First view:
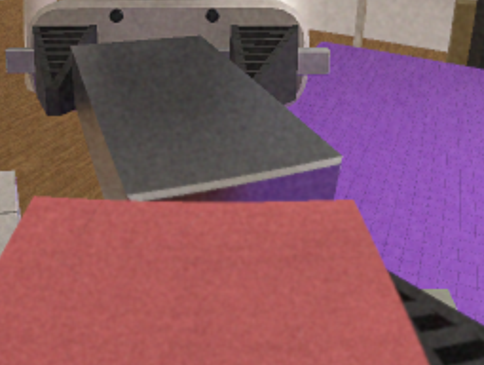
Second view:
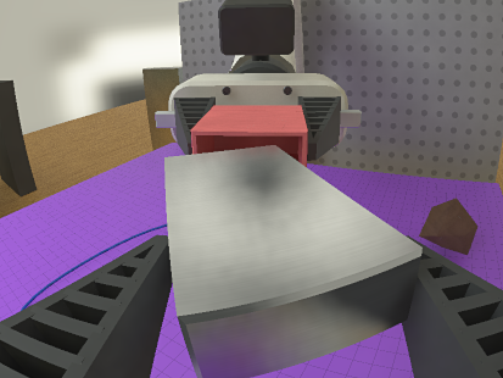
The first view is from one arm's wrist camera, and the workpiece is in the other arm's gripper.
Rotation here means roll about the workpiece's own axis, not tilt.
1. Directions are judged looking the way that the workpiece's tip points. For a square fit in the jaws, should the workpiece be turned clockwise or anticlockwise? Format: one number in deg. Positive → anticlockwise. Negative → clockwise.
-2

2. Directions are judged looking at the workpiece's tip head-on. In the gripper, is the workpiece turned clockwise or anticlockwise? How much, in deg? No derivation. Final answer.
2° clockwise

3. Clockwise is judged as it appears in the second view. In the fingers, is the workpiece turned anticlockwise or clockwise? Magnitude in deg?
2° anticlockwise

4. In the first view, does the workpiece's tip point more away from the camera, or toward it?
toward

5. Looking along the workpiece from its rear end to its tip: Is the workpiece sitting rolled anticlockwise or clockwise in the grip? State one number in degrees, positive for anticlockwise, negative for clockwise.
+2
